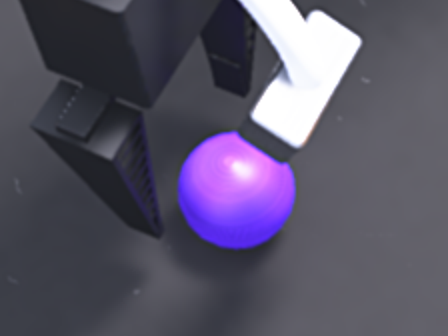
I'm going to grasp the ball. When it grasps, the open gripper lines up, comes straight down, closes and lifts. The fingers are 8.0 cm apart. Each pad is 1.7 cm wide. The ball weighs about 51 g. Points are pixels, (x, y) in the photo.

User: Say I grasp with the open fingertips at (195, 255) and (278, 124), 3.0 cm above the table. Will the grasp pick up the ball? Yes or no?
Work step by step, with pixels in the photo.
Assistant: Way in: clear.
The fingers overlap it by 2.5 cm from their tips.
Width at the pads: 5.3 cm
Once gripped, the pads press on it about 10° from head-on.
Weight: about 51 g
Center of mass: (236, 190), 0.1 cm horizontally from the middle of where it's gripped
The pads can hold that.
Answer: Yes
